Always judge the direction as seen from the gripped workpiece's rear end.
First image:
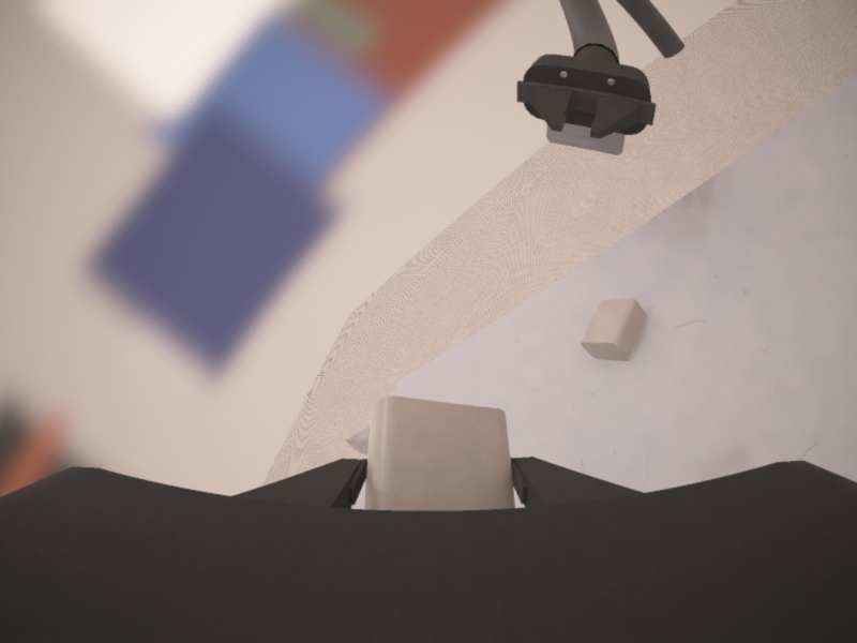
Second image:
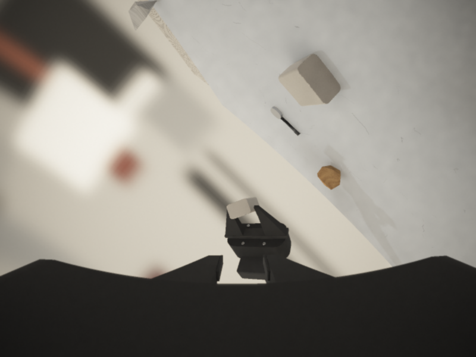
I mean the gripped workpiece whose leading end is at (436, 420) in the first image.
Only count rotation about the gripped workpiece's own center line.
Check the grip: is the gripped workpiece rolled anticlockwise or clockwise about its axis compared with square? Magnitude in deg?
Clockwise, 16°
